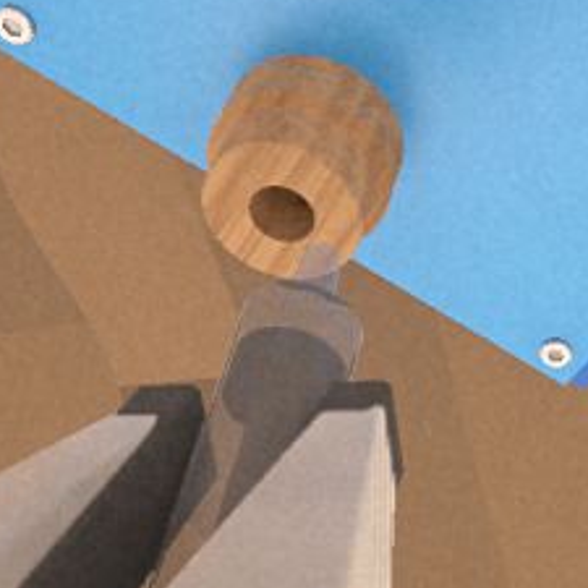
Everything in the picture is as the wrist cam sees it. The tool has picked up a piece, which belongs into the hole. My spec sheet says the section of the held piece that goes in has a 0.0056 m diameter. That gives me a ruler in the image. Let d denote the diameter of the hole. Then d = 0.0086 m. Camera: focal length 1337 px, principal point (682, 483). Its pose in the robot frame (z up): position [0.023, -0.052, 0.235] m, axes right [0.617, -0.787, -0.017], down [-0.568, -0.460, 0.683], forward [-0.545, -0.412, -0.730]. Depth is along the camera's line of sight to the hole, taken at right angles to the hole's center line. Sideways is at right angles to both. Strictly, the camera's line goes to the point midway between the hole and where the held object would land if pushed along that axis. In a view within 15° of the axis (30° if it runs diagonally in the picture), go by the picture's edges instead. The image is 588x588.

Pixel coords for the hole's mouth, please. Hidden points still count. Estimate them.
(282, 214)

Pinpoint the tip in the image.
(322, 256)

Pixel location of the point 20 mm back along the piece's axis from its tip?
(288, 373)

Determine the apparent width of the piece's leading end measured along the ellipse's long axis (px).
38

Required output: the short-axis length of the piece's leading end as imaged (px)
26

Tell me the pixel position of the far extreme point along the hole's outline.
(272, 238)

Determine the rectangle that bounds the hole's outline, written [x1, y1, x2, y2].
[248, 185, 315, 242]

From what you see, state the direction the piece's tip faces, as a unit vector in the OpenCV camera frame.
[0.02, -0.77, 0.64]

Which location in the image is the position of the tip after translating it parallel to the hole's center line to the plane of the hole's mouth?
(344, 200)

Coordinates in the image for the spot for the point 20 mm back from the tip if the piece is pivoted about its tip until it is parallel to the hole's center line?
(284, 356)

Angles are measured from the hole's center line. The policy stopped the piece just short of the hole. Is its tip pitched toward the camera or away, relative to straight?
Its tip is pitched toward the camera.

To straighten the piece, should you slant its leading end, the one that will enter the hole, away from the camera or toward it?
away

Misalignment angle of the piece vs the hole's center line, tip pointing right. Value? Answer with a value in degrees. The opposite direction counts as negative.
-3.3

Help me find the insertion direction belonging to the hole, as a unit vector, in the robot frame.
[0.00, 0.00, -1.00]

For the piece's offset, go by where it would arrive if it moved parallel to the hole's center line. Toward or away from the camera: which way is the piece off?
Toward the camera

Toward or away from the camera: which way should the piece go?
Away from the camera

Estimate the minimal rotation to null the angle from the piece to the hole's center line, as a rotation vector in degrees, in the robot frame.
[-4, 6, 0]

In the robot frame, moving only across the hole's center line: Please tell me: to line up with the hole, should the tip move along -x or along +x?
-x

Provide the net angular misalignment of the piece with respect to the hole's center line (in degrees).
7.5
